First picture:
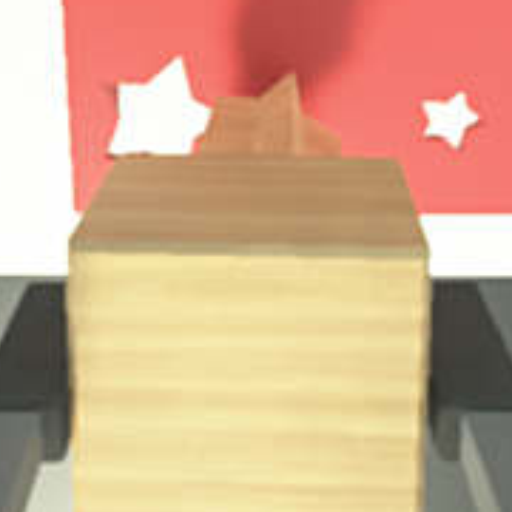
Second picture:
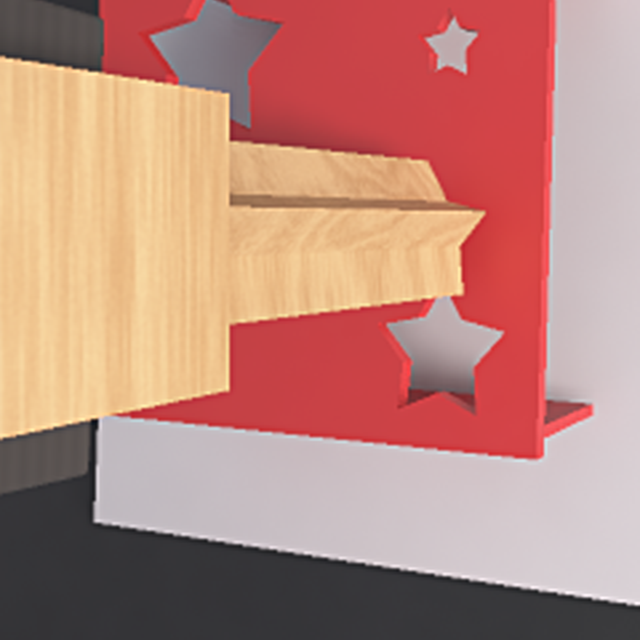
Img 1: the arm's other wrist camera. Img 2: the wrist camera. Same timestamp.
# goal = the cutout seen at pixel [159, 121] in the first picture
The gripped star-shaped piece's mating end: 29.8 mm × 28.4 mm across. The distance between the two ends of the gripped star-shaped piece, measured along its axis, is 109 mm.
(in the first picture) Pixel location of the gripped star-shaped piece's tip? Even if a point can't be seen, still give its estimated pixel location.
(271, 133)

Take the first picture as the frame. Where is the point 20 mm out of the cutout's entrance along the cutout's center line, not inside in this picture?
(149, 157)

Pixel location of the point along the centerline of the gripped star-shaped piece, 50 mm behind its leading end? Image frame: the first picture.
(263, 216)

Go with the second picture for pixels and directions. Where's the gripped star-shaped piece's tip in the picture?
(430, 233)

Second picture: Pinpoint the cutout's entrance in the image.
(438, 352)

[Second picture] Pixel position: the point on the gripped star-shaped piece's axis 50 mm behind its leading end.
(260, 237)

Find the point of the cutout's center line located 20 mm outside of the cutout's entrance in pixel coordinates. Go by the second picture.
(391, 360)

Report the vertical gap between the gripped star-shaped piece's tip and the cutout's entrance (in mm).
6.0 mm

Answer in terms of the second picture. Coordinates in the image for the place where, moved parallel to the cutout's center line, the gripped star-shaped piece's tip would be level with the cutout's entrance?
(442, 234)

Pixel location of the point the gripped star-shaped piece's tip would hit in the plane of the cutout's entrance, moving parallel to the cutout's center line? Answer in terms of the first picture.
(270, 123)

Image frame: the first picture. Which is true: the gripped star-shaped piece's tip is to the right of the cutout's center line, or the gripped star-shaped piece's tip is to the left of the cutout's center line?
Right

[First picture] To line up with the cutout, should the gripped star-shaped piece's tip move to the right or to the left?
Left

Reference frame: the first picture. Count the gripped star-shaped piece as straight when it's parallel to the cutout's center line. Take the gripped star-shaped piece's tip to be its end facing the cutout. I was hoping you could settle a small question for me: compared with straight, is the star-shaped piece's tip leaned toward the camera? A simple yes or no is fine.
No

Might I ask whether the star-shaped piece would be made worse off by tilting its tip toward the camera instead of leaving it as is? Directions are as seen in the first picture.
No

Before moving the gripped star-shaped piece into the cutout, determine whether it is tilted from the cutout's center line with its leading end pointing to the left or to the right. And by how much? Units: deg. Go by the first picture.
Right, 3°

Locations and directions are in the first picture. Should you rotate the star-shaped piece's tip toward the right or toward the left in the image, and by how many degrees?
Toward the left, 3°

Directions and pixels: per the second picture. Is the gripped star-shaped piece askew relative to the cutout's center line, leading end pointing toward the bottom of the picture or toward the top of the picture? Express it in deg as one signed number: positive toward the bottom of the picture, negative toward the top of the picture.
-2

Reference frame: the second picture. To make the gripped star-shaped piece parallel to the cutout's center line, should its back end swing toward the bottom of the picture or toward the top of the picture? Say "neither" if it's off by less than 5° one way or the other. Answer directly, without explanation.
neither
